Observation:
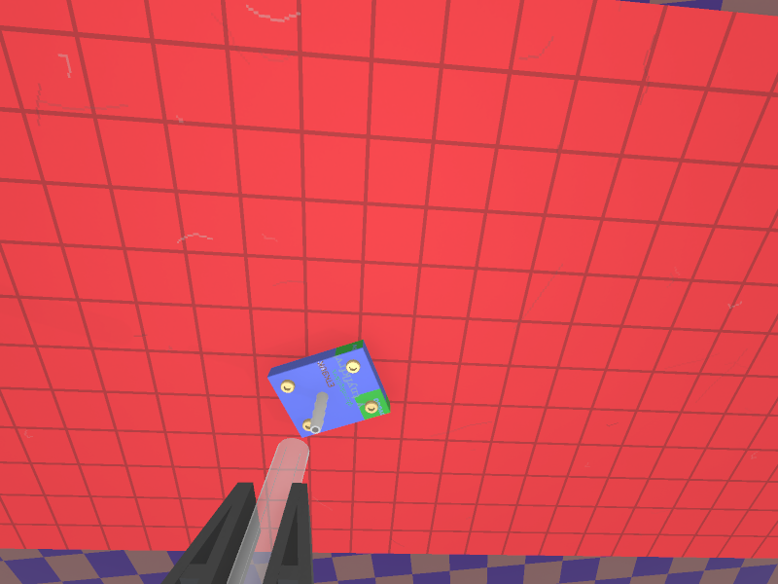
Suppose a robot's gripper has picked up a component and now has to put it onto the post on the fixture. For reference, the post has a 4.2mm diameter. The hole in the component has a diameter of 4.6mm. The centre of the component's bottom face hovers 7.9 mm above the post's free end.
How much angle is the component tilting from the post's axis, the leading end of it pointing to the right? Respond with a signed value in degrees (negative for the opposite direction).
2
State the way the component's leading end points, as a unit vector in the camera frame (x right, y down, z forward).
[0.00, -0.37, 0.93]
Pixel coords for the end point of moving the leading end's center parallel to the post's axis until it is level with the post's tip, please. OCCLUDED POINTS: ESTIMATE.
[299, 429]
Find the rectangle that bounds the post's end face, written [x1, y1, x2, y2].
[310, 425, 320, 433]
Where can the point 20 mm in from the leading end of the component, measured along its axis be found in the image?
[273, 513]
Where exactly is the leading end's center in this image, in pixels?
[293, 449]
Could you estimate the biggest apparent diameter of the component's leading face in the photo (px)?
32
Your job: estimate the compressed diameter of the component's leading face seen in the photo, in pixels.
24
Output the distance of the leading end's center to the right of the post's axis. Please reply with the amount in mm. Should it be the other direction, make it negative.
-5.0
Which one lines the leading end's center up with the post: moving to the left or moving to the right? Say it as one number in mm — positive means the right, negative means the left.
5.0
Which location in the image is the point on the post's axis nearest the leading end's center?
[311, 449]
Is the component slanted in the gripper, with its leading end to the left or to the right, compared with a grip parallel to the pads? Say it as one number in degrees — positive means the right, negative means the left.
0
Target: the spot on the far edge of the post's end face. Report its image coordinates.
[314, 433]
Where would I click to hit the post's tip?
[315, 429]
